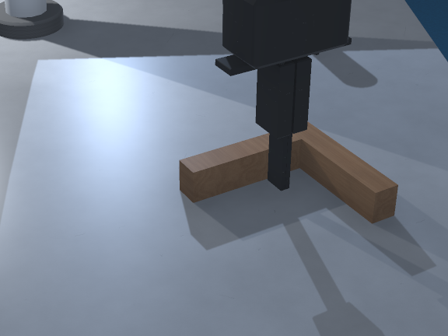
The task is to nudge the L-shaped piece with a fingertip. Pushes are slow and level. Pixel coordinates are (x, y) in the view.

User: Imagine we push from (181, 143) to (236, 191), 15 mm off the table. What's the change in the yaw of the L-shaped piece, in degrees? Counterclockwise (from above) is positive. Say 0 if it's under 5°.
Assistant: 31
